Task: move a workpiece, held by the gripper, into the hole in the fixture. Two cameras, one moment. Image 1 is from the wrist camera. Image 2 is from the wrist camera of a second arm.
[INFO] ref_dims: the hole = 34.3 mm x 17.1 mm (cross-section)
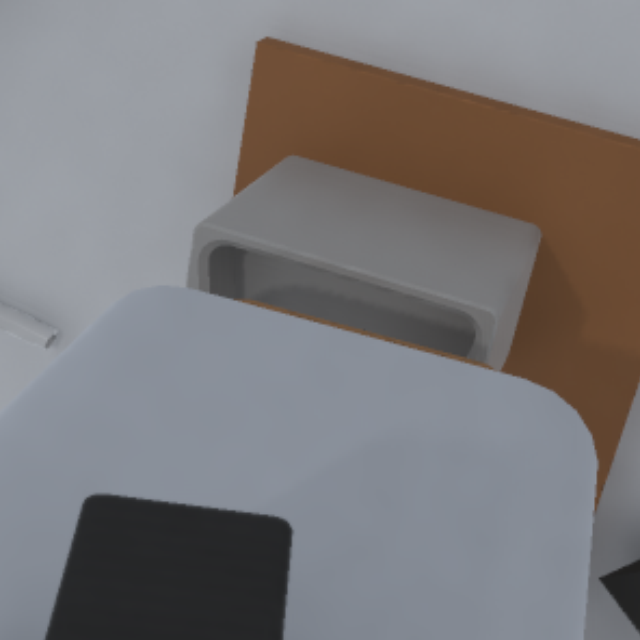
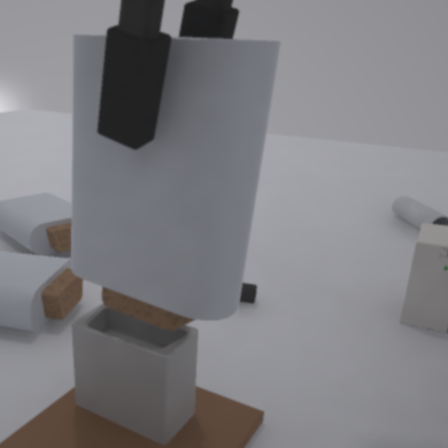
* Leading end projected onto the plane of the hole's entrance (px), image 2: (147, 330)
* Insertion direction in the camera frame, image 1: [0.25, -0.41, 0.88]
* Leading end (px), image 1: (354, 388)

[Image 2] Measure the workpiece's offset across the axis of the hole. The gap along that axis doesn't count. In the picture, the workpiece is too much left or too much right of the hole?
Too much right

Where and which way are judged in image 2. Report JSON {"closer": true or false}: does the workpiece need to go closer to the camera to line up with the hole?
{"closer": false}

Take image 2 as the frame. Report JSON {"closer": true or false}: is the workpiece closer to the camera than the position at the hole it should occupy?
{"closer": true}
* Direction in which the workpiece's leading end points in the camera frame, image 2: [-0.02, 0.91, 0.41]
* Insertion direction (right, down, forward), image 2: [0.03, 0.93, 0.37]
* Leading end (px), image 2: (147, 308)
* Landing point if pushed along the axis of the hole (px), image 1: (373, 361)
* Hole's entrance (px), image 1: (328, 345)
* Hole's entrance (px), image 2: (133, 325)

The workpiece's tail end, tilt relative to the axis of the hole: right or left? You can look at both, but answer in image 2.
Right
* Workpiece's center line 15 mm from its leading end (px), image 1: (324, 448)
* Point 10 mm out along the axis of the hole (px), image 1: (303, 377)

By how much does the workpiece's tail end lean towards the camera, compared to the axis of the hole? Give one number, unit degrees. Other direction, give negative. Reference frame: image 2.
2

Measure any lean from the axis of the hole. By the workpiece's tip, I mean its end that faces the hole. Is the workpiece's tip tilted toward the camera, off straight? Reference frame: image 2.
No.
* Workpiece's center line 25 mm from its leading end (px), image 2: (153, 237)
